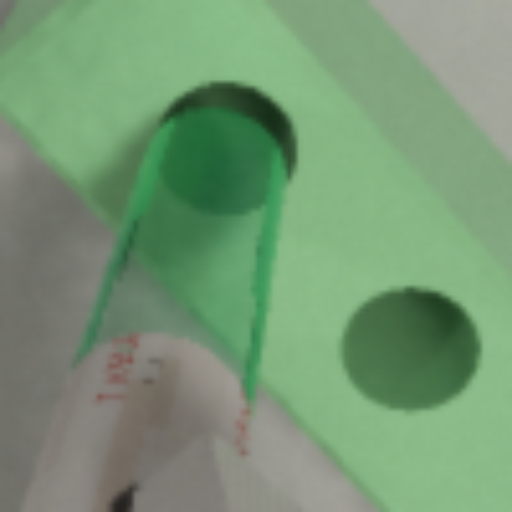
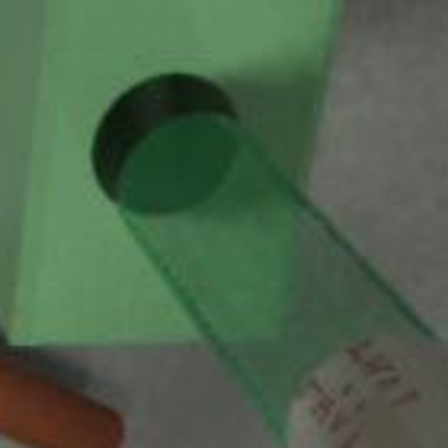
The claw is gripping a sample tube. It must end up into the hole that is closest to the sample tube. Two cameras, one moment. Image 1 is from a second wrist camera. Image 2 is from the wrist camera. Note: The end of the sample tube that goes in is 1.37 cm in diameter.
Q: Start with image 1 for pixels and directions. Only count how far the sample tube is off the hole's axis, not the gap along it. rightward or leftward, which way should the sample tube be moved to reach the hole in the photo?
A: rightward

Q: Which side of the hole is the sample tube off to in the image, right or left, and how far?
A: Left, 0.7 mm

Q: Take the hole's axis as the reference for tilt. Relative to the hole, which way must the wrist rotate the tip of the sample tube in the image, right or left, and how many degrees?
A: Left, 2 degrees
